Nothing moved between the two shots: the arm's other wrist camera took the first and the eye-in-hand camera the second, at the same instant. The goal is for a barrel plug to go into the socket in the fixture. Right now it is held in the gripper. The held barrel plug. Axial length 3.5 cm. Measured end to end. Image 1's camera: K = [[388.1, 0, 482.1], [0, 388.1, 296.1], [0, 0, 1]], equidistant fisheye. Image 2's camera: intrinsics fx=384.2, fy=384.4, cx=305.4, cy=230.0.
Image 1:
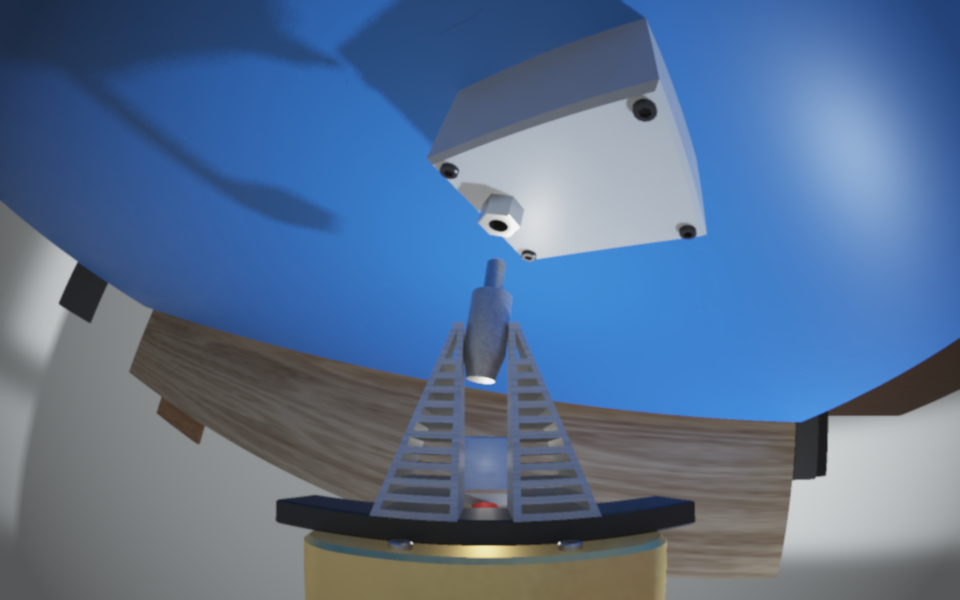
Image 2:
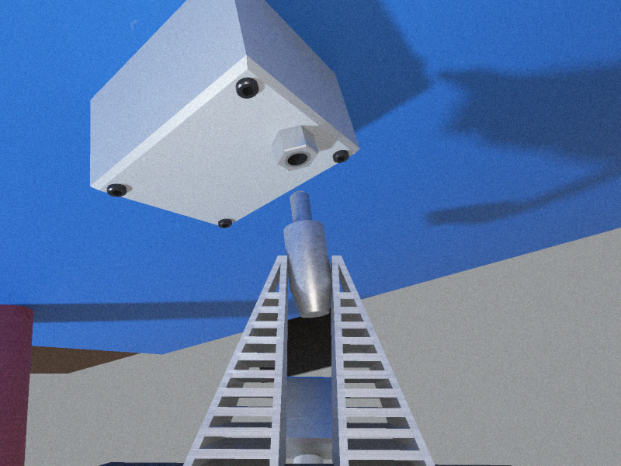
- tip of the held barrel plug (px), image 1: (496, 261)
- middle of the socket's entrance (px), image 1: (498, 225)
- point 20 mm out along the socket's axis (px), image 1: (483, 283)
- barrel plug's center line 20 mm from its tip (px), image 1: (487, 326)
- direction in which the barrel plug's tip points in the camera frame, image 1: [0.13, -0.90, 0.41]
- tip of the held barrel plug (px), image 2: (299, 194)
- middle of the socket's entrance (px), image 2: (297, 159)
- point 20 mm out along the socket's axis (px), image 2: (312, 218)
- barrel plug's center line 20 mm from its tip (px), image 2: (307, 259)
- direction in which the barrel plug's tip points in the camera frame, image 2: [-0.12, -0.91, 0.40]
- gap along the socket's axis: 12.0 mm
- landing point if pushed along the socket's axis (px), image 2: (290, 159)
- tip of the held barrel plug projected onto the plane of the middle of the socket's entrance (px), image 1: (505, 227)
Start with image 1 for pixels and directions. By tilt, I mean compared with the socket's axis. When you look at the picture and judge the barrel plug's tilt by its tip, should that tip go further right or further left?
The tip should go further right.
